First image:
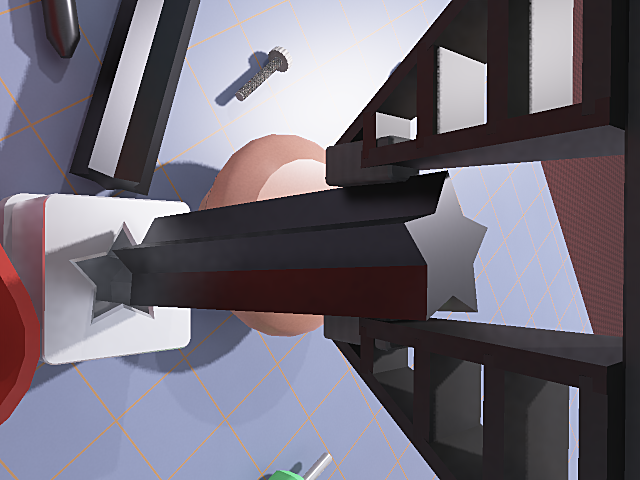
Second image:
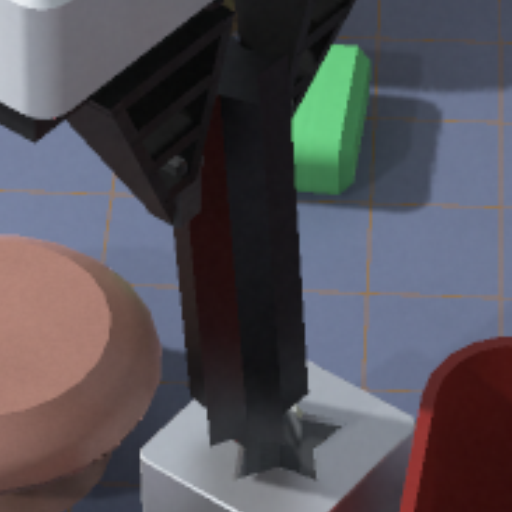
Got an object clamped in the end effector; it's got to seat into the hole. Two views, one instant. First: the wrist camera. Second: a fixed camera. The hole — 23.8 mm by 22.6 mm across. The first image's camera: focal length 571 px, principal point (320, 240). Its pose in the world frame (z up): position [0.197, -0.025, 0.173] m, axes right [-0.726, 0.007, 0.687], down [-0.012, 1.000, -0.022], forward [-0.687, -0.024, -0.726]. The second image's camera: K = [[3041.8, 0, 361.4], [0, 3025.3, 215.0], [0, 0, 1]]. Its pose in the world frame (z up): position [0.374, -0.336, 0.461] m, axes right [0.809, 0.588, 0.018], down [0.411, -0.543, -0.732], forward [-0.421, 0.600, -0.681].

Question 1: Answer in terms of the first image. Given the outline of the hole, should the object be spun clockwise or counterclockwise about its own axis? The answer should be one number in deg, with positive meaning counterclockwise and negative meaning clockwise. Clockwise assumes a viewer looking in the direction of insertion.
0
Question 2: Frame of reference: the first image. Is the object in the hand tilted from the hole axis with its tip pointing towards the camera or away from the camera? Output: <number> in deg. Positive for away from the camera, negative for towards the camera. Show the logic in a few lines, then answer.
If it were straight, the object would be seen about 27° from end-on
It's seen about 29° from end-on
Its tail end leans 29 - 27 = 2° away from the camera, so its tip points towards the camera
Answer: -2
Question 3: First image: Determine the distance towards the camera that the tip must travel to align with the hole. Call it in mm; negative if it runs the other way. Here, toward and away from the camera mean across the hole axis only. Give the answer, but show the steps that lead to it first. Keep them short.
The first image: tip at (155, 264), hole at (123, 276)
The second image: tip at (248, 408), hole at (278, 436)
Let g be the gap along the axis, d the offset away from the first image's camera, and s the offset downward in the first image
s ≈ -3.3 mm
In the first image it looks 7.2 mm out along the axis: 0.42 g + 0.91 d + 0.02 s = 7.2
In the second image it looks 5.4 mm out along the axis: 0.68 g + 0.48 d + 0.56 s = 5.4
Solving: g = 7.4 mm, d = 4.5 mm
Answer: 4.5
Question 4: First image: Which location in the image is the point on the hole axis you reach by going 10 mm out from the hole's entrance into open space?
(142, 277)
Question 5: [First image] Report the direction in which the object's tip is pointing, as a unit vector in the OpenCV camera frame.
[-0.71, 0.06, 0.70]
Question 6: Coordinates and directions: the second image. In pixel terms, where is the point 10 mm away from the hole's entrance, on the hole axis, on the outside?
(278, 401)
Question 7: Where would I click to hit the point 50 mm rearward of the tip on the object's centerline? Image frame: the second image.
(233, 218)
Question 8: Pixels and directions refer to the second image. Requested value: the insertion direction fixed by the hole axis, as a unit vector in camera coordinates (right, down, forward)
[-0.02, 0.73, 0.68]
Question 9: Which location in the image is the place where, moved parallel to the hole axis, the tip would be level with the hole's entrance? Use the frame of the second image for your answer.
(249, 434)
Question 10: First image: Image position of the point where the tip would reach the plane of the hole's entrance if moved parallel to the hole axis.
(141, 264)
